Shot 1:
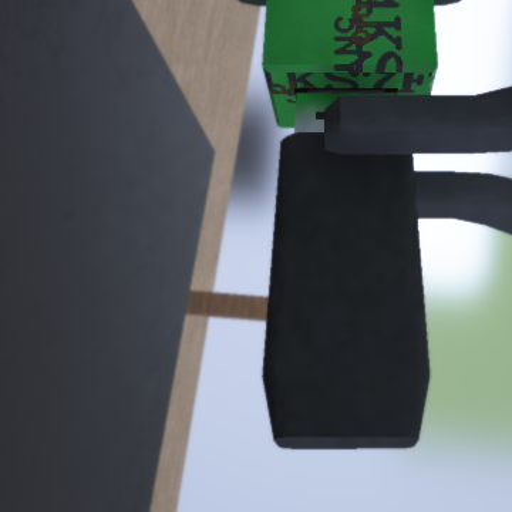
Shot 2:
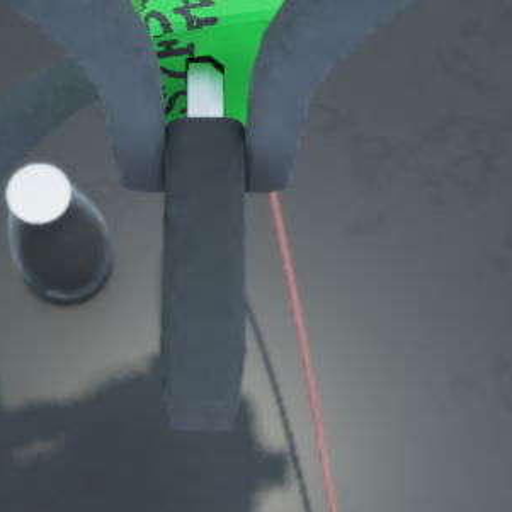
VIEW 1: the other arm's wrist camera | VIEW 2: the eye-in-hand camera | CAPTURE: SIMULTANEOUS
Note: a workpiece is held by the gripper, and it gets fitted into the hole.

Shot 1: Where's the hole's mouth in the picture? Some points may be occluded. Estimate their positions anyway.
[346, 97]
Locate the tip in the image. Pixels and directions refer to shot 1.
[346, 102]
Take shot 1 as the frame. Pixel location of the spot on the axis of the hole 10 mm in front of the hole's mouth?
[345, 160]
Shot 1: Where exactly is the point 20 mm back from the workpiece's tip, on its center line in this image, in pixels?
[346, 224]
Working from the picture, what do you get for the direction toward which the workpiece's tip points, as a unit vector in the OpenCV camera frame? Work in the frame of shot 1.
[0.00, -0.84, 0.54]
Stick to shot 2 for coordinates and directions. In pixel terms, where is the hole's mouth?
[204, 96]
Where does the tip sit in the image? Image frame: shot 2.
[205, 100]
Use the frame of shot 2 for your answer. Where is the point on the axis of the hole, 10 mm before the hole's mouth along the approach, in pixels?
[217, 158]
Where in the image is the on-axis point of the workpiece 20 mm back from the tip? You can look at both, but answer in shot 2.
[204, 230]
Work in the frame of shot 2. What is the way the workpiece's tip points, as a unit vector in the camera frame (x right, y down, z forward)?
[0.01, -0.97, 0.25]
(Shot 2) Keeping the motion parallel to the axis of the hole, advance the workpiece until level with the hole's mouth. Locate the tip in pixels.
[204, 95]
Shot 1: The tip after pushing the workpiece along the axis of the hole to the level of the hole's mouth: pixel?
[346, 97]
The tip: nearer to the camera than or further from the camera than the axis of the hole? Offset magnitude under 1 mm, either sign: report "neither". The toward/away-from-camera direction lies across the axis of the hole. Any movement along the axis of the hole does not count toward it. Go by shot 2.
neither
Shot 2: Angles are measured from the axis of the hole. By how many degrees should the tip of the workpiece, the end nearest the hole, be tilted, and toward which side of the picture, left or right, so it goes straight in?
10° to the left
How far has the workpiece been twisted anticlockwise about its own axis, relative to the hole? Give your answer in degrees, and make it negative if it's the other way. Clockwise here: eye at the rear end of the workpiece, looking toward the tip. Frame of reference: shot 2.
0
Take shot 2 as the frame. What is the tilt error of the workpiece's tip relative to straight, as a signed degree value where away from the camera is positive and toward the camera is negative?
+2°
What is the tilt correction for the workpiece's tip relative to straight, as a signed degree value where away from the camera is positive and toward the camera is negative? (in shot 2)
-2°
